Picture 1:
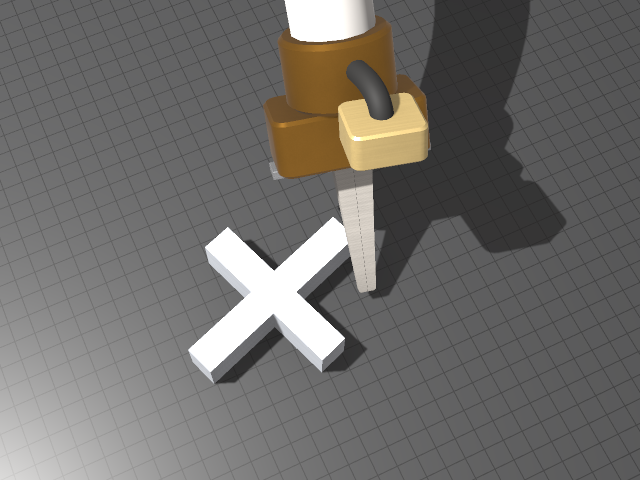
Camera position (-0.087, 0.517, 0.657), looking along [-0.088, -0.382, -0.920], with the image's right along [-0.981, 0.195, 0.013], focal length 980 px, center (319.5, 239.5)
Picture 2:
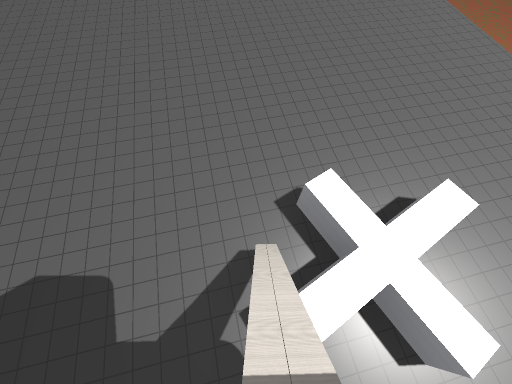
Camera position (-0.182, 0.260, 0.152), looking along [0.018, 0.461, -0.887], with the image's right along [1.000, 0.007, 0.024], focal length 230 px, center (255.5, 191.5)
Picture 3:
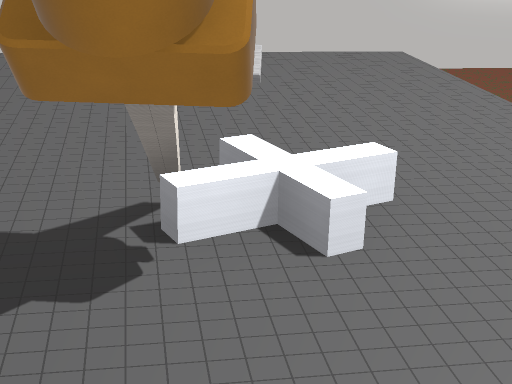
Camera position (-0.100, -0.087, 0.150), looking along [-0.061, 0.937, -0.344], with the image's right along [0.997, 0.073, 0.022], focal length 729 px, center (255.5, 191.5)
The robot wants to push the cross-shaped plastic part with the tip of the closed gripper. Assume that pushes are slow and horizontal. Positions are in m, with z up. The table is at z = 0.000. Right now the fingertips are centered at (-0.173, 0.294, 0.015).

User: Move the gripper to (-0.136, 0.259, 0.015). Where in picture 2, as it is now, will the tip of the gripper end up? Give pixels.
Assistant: (337, 314)

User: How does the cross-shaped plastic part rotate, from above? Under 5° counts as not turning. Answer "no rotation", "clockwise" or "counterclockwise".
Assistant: counterclockwise
